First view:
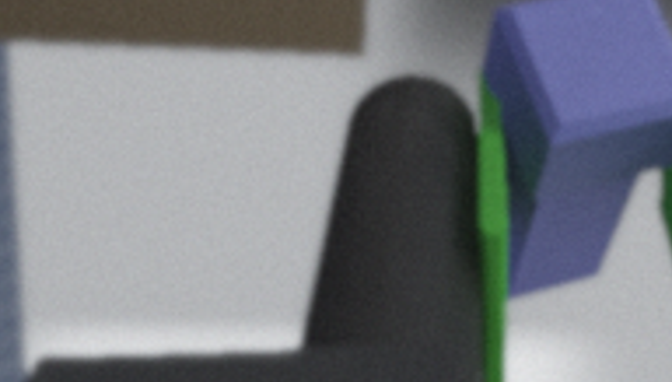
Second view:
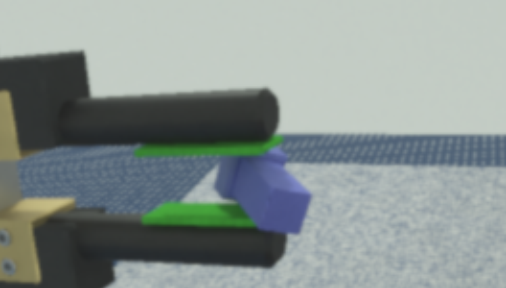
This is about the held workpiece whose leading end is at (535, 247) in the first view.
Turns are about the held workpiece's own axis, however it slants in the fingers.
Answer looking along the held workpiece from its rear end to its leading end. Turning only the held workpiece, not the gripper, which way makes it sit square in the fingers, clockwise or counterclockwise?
Clockwise
